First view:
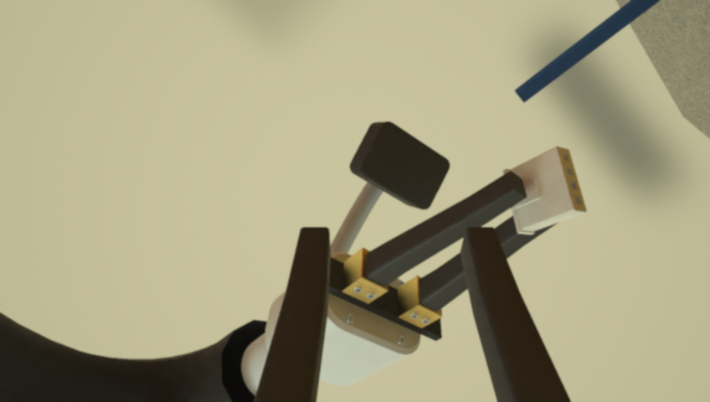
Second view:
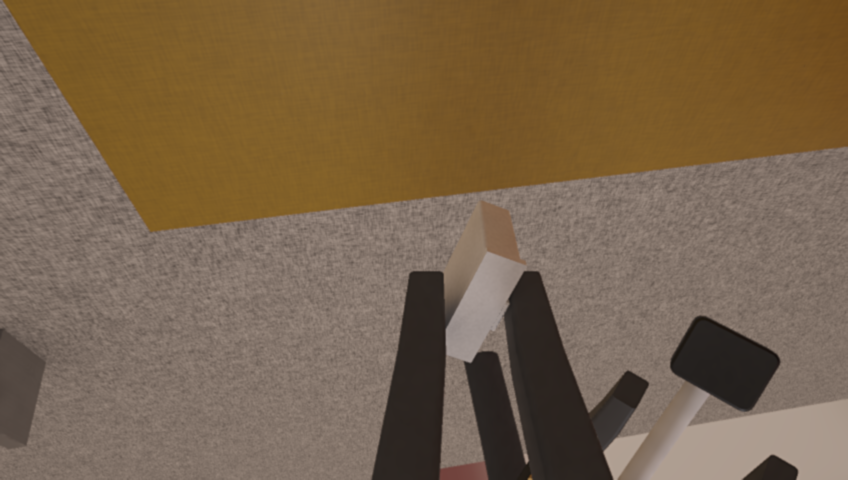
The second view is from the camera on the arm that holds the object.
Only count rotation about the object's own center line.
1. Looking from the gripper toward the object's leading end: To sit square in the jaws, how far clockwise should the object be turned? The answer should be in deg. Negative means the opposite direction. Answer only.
-22
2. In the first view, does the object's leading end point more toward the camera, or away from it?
toward
